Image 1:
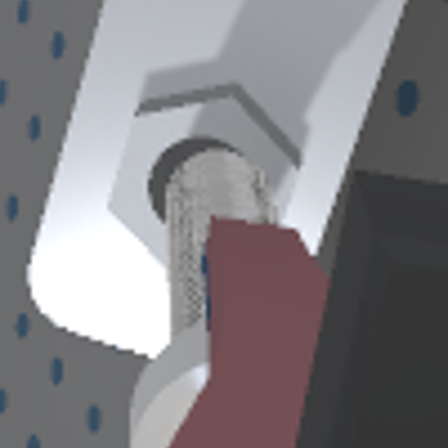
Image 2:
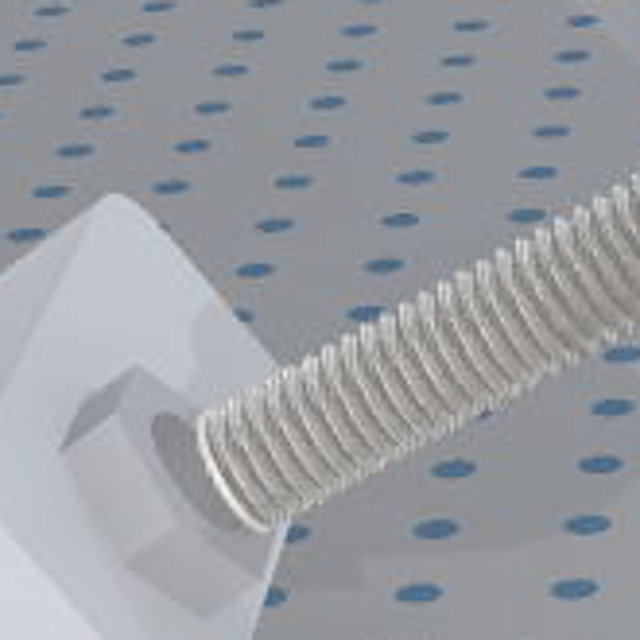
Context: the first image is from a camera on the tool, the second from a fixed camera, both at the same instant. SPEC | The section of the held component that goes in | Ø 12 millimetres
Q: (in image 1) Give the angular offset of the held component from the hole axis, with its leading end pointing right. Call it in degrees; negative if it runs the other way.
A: -7

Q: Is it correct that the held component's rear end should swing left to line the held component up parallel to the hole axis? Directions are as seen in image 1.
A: Yes
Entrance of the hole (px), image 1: [202, 189]
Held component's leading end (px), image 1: [217, 199]
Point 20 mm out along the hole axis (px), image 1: [183, 249]
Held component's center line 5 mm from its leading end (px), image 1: [219, 214]
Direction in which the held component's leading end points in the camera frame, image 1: [-0.04, -0.43, 0.90]
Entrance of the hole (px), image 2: [198, 471]
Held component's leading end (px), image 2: [230, 474]
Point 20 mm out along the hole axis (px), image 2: [377, 342]
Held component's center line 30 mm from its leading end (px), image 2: [528, 311]
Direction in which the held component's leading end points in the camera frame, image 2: [-0.85, 0.47, 0.23]
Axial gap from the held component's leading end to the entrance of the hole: 2 mm
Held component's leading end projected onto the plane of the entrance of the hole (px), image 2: [213, 487]
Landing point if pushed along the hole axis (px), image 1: [219, 193]

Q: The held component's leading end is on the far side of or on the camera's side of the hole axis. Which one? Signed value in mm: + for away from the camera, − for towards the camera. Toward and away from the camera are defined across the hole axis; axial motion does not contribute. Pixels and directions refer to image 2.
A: +1
